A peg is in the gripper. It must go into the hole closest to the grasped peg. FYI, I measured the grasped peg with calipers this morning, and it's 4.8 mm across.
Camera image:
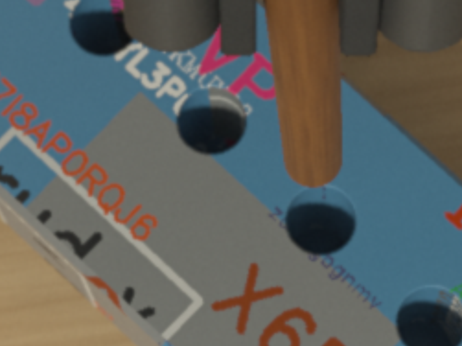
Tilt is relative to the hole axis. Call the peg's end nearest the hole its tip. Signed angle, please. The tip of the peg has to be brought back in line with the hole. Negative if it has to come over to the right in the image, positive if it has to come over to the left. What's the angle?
2°
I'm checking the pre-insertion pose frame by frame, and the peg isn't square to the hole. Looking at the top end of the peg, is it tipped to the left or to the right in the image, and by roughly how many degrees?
To the left, about 2°
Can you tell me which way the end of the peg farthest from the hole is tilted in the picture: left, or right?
Left
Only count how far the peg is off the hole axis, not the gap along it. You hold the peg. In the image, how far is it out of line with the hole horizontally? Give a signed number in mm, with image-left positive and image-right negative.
+0.9 mm
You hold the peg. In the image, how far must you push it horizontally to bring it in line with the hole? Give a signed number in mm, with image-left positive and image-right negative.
-0.9 mm
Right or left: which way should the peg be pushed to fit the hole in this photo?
It should be pushed to the right.
